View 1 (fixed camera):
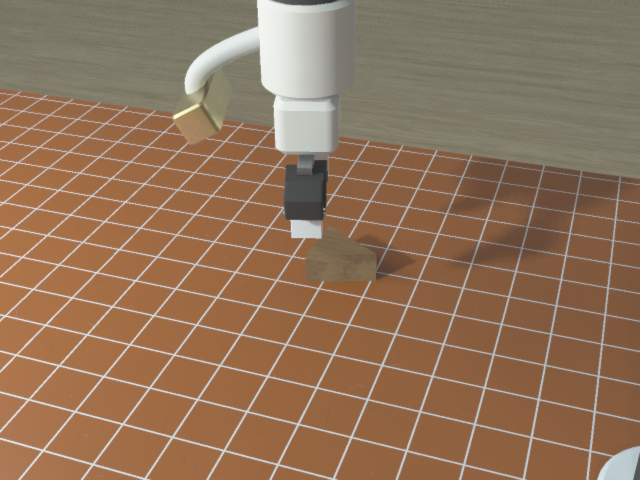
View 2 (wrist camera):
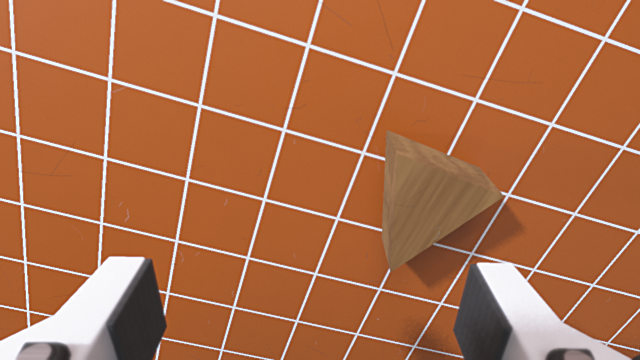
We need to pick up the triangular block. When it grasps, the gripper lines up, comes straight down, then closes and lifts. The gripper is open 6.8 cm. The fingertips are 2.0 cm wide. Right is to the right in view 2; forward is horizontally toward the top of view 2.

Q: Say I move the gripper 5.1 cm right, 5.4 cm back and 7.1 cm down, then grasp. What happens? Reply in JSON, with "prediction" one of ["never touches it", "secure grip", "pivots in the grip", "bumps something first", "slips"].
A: {"prediction": "secure grip"}

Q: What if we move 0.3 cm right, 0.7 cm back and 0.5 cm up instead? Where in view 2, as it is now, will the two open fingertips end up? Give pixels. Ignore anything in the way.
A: (171, 335) and (475, 339)
